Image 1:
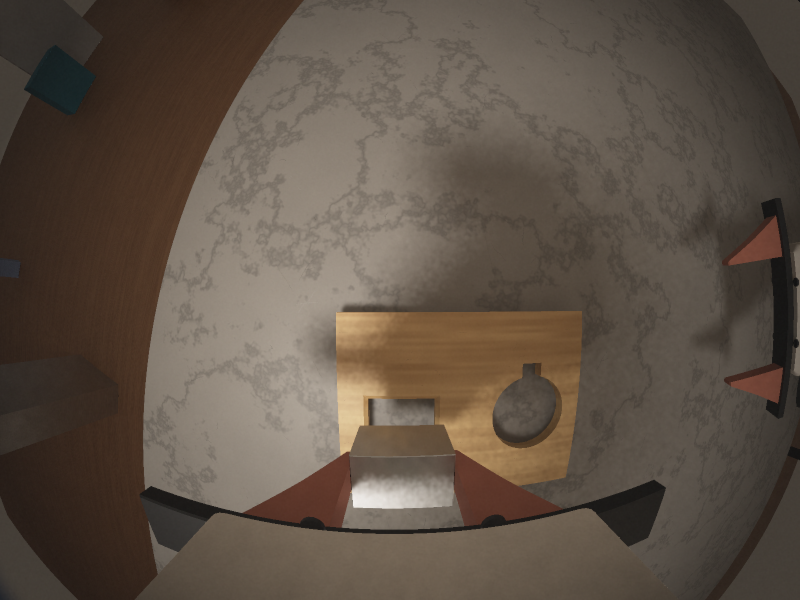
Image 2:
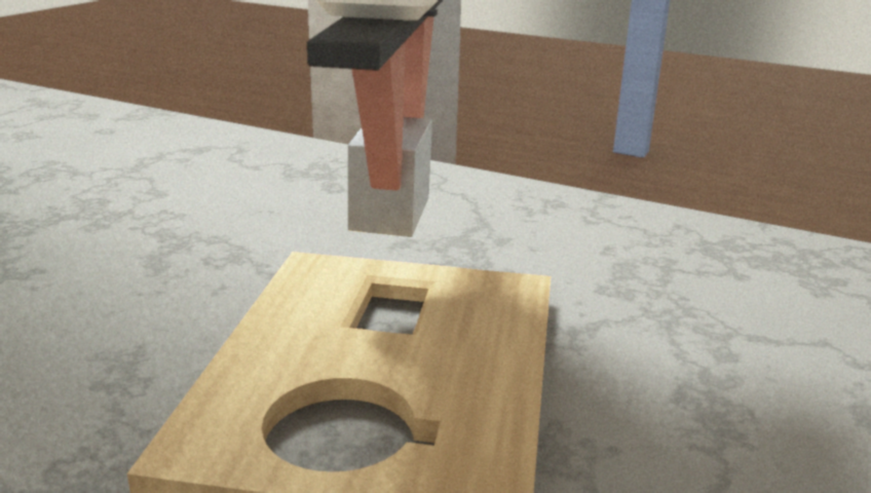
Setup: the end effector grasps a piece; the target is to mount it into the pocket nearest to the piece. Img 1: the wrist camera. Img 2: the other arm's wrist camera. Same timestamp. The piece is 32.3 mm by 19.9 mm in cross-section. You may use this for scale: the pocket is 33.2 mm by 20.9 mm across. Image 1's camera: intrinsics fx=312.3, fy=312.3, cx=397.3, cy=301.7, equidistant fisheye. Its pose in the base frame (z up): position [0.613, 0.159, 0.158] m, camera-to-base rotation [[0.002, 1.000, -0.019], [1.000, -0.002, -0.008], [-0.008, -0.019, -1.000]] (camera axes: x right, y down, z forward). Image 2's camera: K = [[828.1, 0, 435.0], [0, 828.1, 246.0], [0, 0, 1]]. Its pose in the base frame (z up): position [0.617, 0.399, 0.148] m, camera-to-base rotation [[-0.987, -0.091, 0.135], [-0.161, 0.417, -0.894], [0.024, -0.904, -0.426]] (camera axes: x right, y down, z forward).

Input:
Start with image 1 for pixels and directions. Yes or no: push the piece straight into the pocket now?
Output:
Yes. It's lined up and straight, so slide it straight in.
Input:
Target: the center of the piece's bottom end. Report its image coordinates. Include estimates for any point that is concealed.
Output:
(402, 448)
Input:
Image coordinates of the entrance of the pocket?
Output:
(401, 419)
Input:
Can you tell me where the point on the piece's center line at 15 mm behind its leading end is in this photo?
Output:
(402, 465)
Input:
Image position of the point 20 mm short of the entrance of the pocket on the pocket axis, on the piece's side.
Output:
(401, 435)
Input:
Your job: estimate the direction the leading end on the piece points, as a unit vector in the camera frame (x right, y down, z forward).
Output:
[0.01, 0.04, 1.00]
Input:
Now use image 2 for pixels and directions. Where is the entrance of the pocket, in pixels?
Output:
(390, 303)
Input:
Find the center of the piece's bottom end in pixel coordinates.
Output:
(390, 214)
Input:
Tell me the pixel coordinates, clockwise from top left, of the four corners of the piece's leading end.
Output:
(371, 192), (428, 198), (412, 237), (347, 231)
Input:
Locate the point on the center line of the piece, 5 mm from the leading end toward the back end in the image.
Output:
(390, 199)
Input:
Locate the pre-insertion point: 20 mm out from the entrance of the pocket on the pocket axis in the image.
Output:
(390, 249)
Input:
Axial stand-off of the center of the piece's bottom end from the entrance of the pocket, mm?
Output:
33 mm
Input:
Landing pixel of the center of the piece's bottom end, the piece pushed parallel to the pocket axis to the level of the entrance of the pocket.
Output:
(390, 303)
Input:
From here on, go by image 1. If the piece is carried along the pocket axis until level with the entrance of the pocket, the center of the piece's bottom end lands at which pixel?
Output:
(401, 420)
